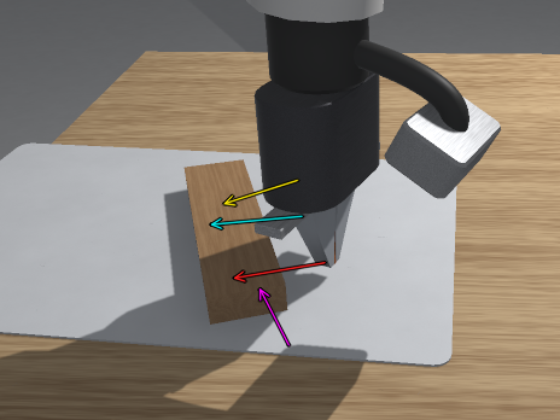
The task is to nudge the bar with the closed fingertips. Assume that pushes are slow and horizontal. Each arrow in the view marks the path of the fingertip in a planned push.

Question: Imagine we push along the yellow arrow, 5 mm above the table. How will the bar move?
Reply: It slides, and turns counterclockwise by about 20° (seen from above).
